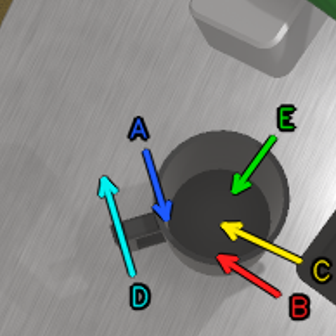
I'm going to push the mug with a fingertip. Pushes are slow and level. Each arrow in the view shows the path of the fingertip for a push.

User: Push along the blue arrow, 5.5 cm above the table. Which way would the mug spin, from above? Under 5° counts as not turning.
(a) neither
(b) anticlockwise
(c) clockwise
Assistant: b
